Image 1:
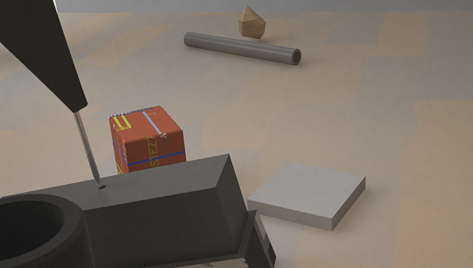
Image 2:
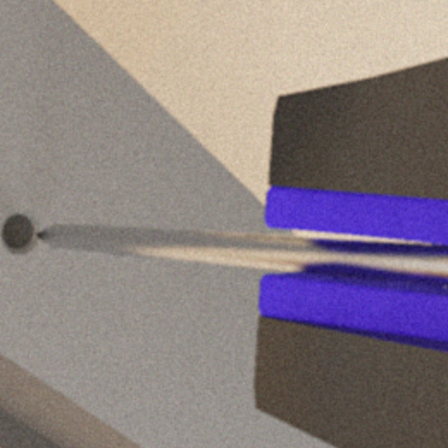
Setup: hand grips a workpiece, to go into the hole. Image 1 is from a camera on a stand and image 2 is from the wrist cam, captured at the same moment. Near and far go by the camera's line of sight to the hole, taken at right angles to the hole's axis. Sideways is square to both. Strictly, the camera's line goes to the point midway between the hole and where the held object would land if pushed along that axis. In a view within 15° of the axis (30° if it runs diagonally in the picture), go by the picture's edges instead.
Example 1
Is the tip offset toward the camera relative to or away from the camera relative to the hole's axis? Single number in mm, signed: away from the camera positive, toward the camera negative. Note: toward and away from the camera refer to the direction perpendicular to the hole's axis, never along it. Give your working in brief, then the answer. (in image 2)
Image 2: tip at (37, 234), hole at (20, 231)
Image 1: tip at (99, 184), hole at (102, 186)
Let g be the gap along the axis, d the offset away from image 2's camera, and s the offset downward in image 2
s ≈ 0.0 mm
In image 2 it looks 1.2 mm out along the axis: 0.54 g + 0.84 d = 1.2
In image 1 it looks 1.2 mm out along the axis: 0.93 g + 0.03 d + 0.36 s = 1.2
Solving: g = 1.3 mm, d = 0.6 mm
Answer: 0.6
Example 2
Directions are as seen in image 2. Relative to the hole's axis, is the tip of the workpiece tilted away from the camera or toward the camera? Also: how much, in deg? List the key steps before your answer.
Tip at (37, 234)
30 mm back along its center line: (312, 255)
If it were straight, that would be at (336, 278)
The difference has a component of 25.9 px toward the camera
At about 11.98 px/mm, that's 25.9 / 11.98 = 2.2 mm
Its tail end leans asin(2.2 / 30) = 4° that way, so its tip points away from the camera
Answer: away, 4°
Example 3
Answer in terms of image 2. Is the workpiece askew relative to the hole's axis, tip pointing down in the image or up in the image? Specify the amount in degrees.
down, 2°
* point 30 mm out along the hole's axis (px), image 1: (69, 107)
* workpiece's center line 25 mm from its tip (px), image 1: (77, 117)
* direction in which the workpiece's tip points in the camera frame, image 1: [0.20, 0.91, 0.37]
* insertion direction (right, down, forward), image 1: [0.27, 0.89, 0.35]
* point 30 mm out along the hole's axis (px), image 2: (312, 274)
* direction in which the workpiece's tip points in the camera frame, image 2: [-0.73, 0.02, 0.69]
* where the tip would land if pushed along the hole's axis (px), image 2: (27, 233)
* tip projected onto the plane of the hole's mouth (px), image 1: (100, 187)
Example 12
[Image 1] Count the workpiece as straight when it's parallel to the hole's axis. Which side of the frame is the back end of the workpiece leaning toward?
Right
